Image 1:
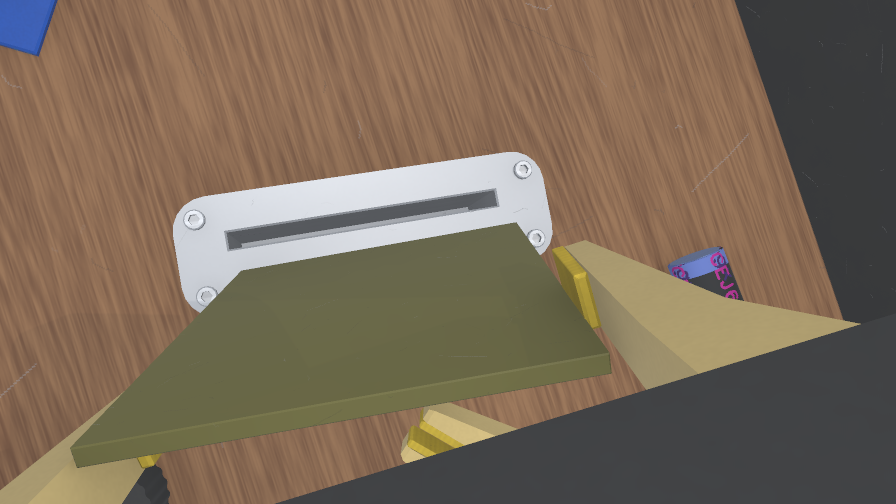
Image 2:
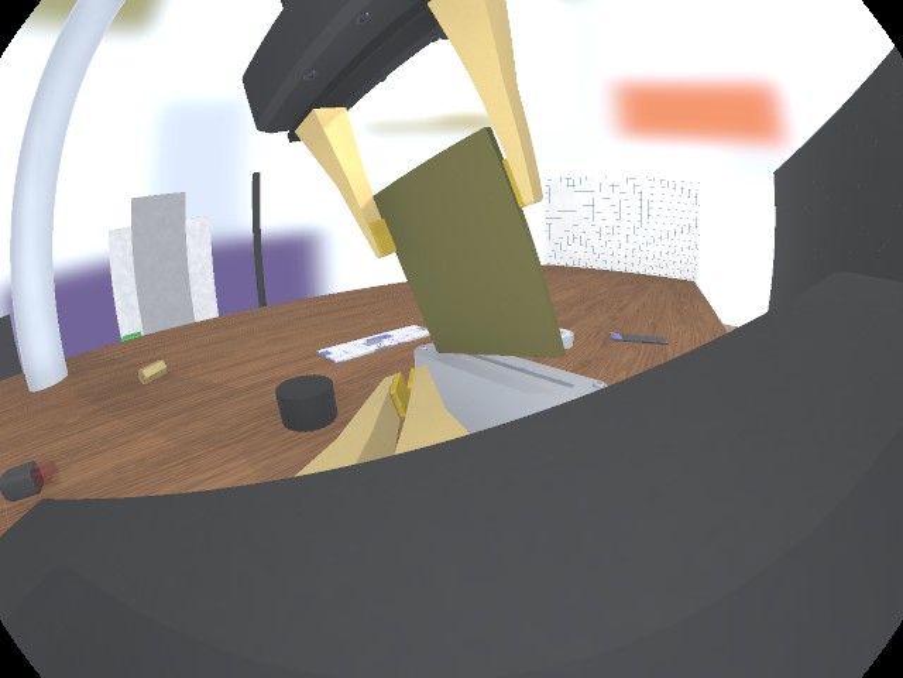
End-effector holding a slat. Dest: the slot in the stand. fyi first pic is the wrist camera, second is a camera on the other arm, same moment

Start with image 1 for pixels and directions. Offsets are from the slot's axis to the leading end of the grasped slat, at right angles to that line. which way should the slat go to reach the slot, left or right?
left
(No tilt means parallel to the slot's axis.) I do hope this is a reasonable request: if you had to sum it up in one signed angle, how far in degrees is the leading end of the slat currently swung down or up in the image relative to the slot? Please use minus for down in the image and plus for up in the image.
+19°
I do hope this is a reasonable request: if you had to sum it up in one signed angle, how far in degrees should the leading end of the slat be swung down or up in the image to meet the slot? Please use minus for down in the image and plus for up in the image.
-19°
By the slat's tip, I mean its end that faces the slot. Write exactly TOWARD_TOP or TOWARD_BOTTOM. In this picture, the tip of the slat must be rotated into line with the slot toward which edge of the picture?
TOWARD_BOTTOM
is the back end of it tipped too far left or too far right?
left
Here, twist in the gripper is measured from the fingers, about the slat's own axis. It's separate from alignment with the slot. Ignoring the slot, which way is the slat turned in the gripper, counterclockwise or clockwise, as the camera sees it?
It's turned clockwise in the gripper.
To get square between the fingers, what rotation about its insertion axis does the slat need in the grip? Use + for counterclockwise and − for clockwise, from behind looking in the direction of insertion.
8°
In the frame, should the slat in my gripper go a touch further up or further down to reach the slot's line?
up
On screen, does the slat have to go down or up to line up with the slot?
Up
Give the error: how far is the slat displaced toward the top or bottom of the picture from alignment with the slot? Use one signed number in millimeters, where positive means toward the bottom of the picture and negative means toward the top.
+9.1 mm
